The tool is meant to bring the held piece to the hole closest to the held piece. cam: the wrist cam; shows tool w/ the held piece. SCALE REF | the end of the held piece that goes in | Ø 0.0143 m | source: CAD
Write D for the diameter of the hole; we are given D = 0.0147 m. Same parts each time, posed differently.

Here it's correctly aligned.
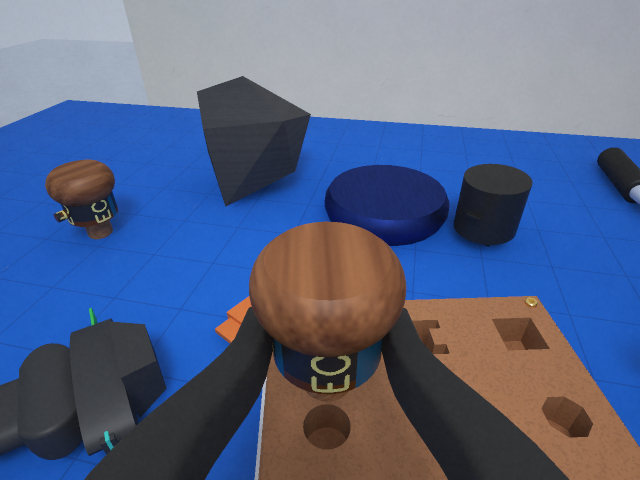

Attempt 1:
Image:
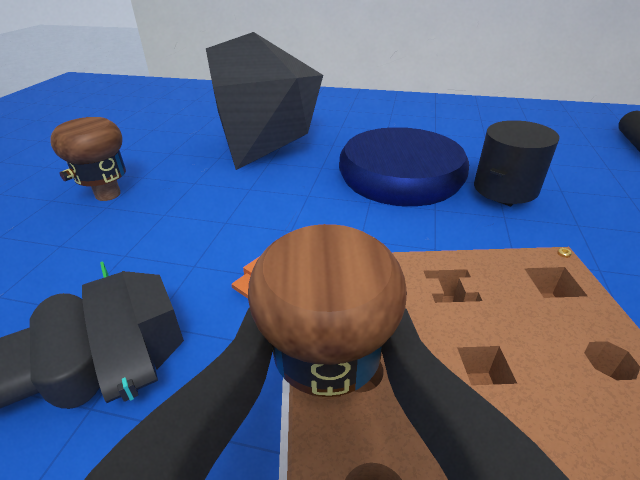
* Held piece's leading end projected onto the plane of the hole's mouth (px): (327, 383)

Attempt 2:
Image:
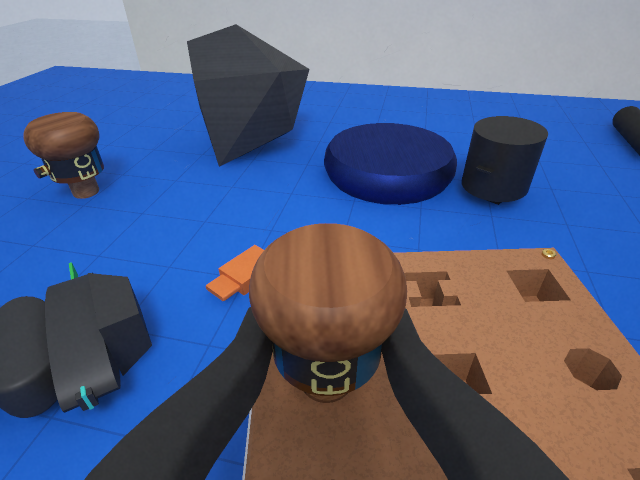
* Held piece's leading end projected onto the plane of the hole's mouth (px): (326, 378)

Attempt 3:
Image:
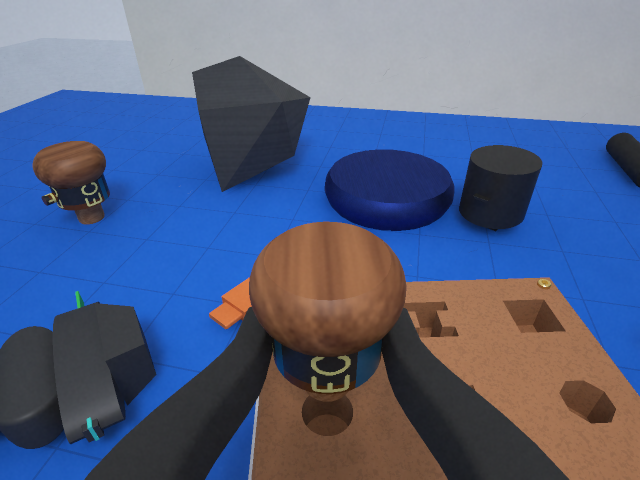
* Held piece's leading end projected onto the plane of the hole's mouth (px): (326, 401)

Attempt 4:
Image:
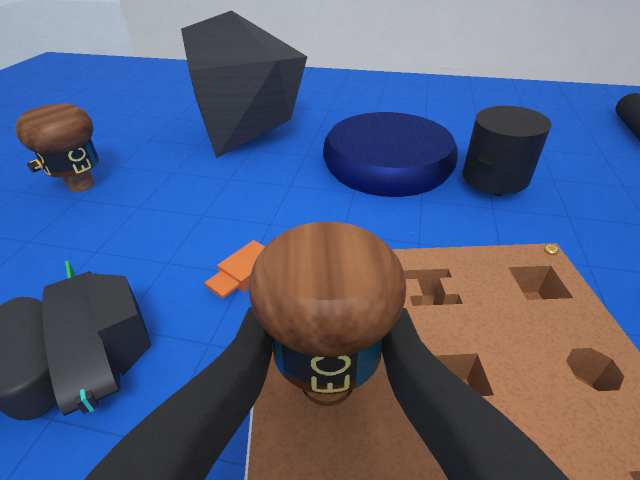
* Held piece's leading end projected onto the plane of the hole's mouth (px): (327, 380)

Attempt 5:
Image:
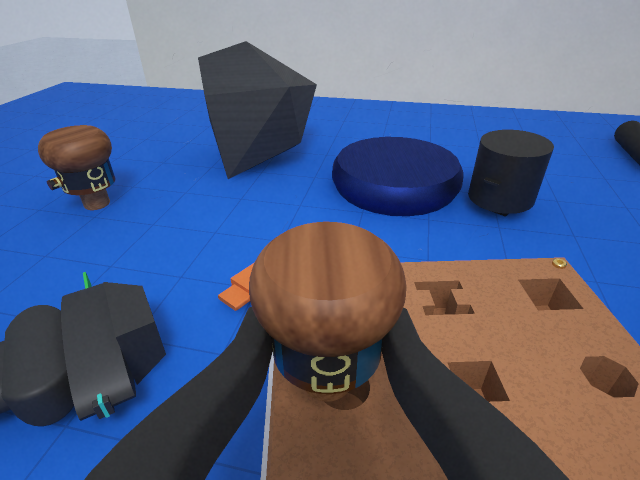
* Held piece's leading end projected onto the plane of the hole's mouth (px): (327, 385)

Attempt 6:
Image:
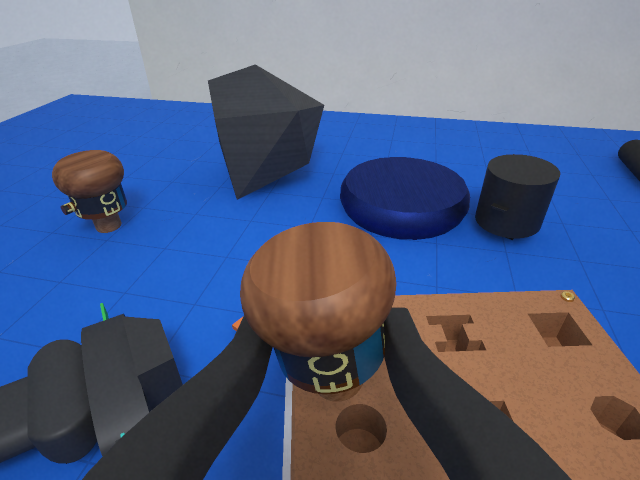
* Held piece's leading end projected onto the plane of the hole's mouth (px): (337, 411)

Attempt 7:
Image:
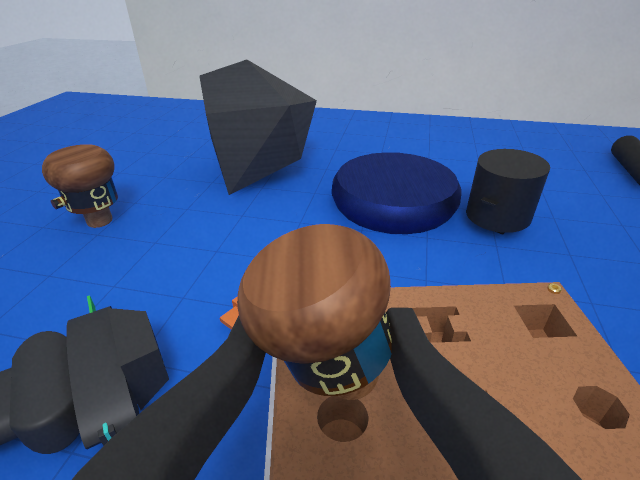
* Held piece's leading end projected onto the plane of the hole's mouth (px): (352, 404)
